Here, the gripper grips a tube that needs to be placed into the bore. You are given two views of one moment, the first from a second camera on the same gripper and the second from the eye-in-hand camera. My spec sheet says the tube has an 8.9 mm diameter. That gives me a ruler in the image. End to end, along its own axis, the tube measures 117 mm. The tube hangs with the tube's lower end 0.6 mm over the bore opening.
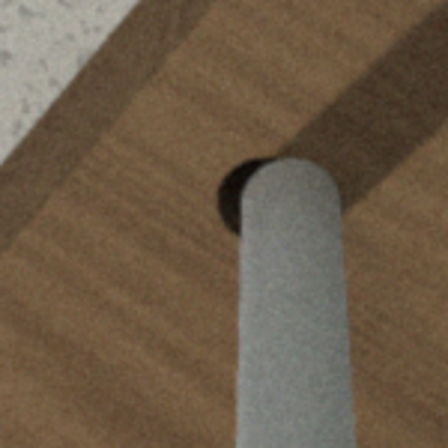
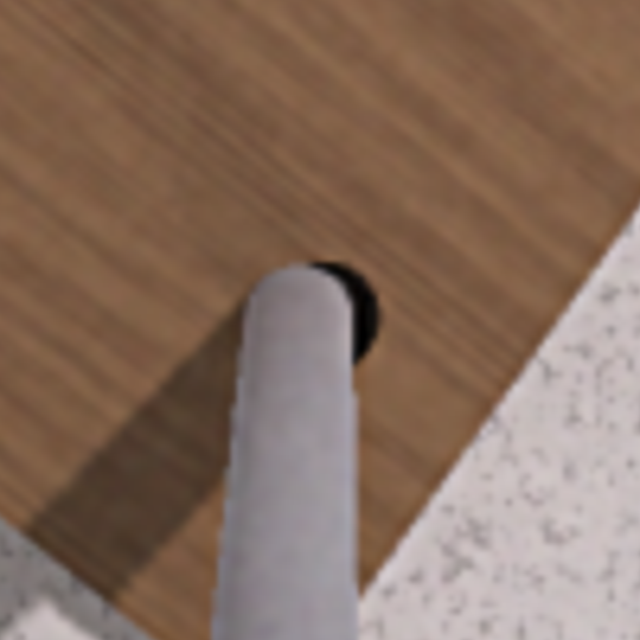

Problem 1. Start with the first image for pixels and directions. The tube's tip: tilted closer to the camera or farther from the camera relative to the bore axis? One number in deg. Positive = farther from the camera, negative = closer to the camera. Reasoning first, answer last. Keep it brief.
Tip at (290, 204)
30 mm back along its center line: (294, 377)
If it were straight, that would be at (285, 413)
The difference has a component of 34.3 px closer to the camera
At about 10.8 px/mm, that's 34.3 / 10.8 = 3.2 mm
Its rear end leans asin(3.2 / 30) = 6° that way, so its tip points farther from the camera
Final answer: 6

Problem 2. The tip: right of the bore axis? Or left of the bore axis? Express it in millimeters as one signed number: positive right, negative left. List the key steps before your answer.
Tip at (290, 204), bore at (266, 200)
Gap along the axis ≈ 0.6 mm
Pushed straight in, it lands at (291, 200)
Its miss has a component of 24.7 px right
Scale that way ≈ 11.04 px/mm
Offset = 24.7 / 11.04 = 2.2 mm
Final answer: 2.2
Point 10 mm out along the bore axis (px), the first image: (263, 263)
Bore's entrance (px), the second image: (325, 318)
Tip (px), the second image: (298, 320)
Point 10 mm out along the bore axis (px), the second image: (328, 344)
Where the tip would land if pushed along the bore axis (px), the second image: (298, 318)
